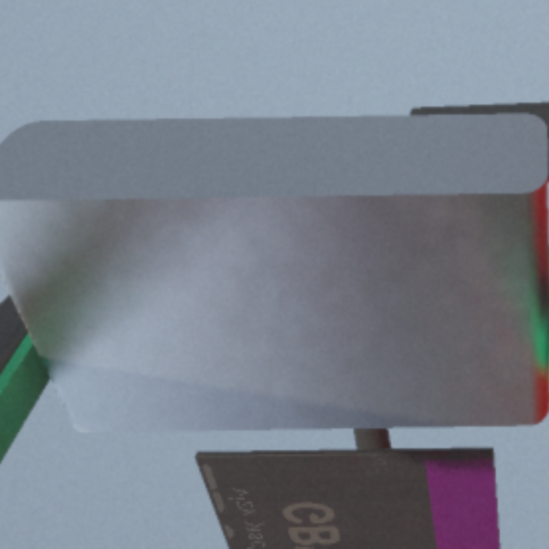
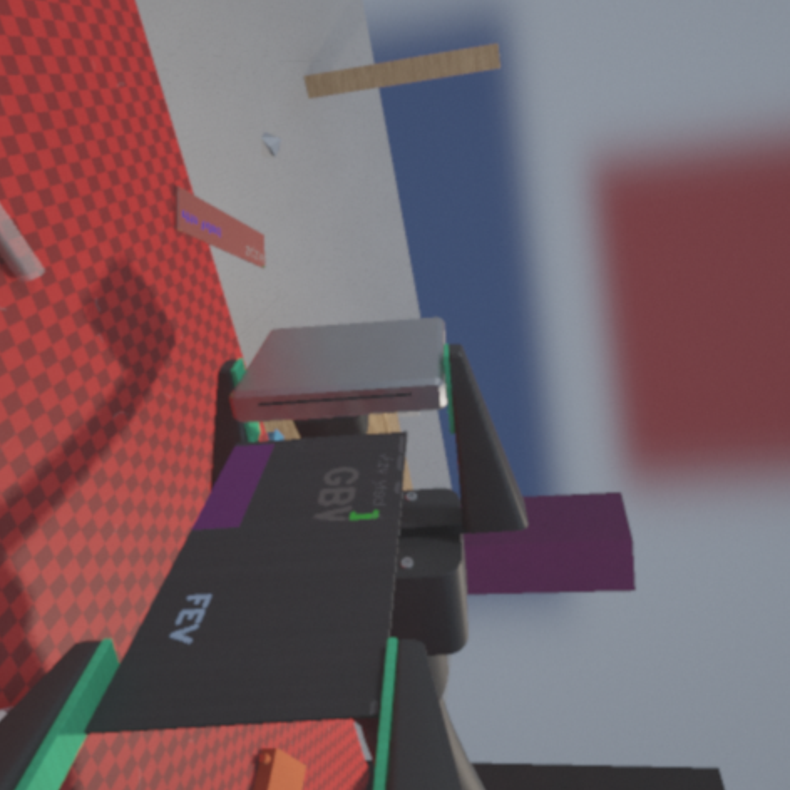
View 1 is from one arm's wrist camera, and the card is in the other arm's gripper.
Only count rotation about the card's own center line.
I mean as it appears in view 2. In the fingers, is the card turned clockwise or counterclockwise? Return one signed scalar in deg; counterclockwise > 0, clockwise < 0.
5
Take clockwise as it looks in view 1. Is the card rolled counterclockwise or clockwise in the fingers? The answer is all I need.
clockwise
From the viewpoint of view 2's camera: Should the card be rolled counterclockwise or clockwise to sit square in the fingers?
clockwise
